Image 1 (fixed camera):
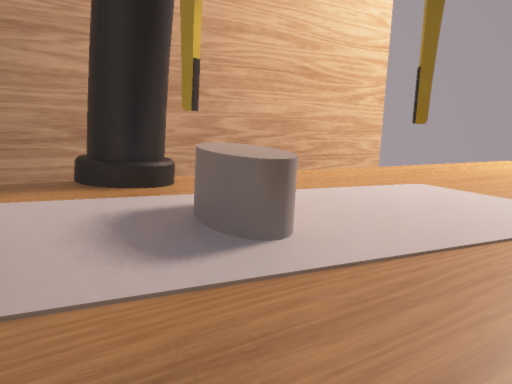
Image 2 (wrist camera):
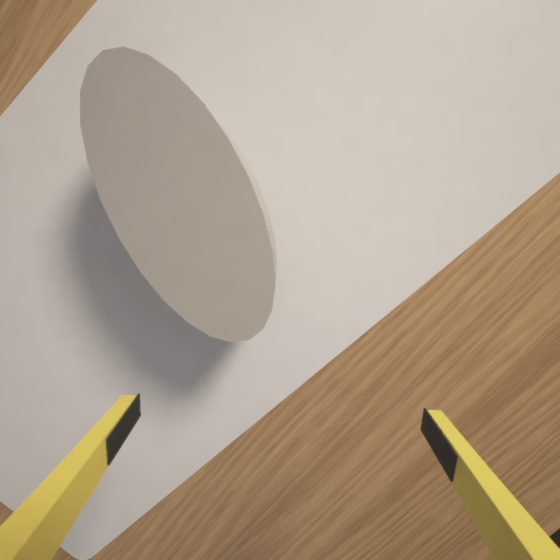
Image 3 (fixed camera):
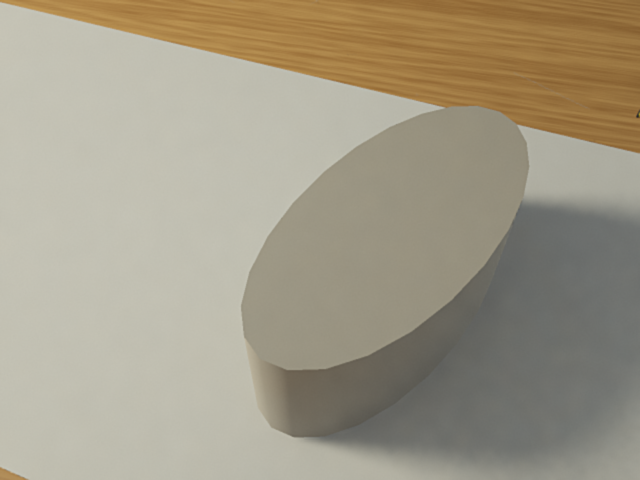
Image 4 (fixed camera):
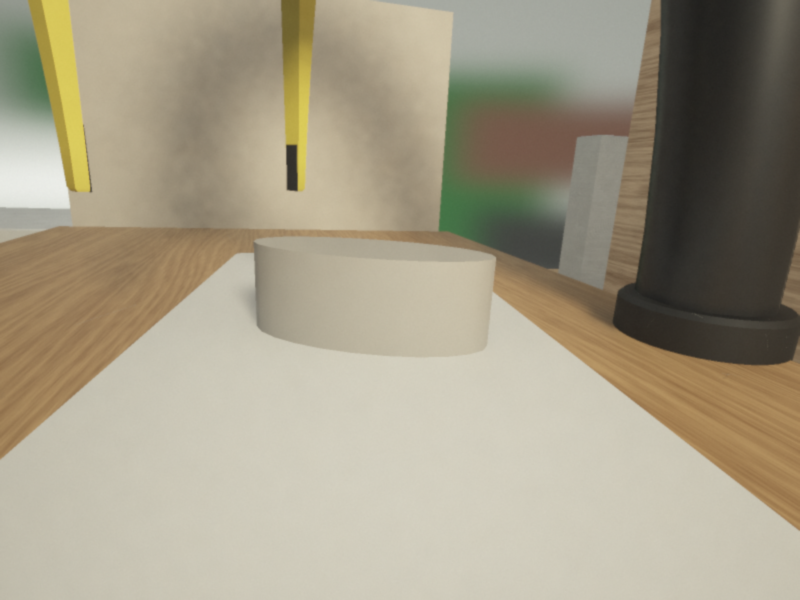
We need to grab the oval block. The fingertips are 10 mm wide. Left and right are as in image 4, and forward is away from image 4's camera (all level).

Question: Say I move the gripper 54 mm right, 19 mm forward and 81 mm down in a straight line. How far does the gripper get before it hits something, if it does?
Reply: About 84 mm
